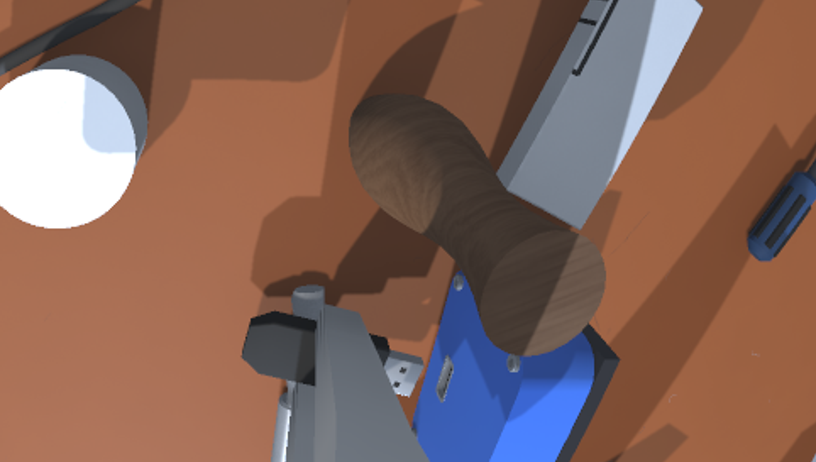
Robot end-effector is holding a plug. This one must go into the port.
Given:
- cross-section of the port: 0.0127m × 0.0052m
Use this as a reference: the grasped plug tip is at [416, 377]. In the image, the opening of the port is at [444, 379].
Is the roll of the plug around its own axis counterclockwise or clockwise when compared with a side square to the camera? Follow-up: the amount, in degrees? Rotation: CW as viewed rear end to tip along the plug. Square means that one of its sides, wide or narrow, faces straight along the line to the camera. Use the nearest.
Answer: 32° clockwise
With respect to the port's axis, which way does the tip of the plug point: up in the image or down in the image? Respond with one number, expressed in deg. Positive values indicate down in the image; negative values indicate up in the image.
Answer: 12
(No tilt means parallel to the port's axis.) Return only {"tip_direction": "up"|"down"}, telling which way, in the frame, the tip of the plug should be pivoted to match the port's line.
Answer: {"tip_direction": "up"}
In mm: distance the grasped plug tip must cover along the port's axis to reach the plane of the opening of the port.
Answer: 10 mm
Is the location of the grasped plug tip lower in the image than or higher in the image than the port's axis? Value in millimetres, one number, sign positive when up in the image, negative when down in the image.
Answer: 1
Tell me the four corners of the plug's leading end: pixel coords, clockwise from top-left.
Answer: [422, 356], [425, 365], [409, 397], [407, 388]
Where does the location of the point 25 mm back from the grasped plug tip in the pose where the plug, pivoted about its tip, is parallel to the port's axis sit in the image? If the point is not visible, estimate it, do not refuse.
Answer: [335, 376]
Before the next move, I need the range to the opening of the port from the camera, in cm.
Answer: 18.4 cm
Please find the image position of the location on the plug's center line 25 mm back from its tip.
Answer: [337, 358]
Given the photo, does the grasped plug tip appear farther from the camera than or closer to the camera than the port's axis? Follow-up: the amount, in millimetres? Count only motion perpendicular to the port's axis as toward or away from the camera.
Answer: 1 mm closer
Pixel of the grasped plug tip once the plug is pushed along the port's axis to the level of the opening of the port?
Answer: [445, 377]
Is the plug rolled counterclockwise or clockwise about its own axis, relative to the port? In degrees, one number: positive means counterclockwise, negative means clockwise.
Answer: 1
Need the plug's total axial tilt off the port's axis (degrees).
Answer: 12
